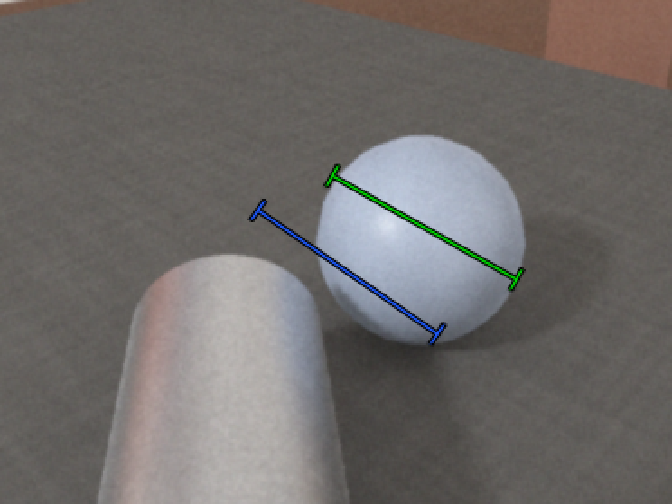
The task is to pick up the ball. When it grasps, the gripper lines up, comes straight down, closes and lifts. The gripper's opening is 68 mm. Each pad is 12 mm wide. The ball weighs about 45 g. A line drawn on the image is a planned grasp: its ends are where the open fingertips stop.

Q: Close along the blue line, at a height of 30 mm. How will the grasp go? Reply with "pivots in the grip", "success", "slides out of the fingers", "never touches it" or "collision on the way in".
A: slides out of the fingers
